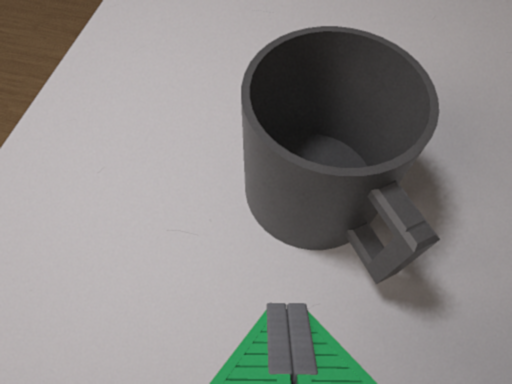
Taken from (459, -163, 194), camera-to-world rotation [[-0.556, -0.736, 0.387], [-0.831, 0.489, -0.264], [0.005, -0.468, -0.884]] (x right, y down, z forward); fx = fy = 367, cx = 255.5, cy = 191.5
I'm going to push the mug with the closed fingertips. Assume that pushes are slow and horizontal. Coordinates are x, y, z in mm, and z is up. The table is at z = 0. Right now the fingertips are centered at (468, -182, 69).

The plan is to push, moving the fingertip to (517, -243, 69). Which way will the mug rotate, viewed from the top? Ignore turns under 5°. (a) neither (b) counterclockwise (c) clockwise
a
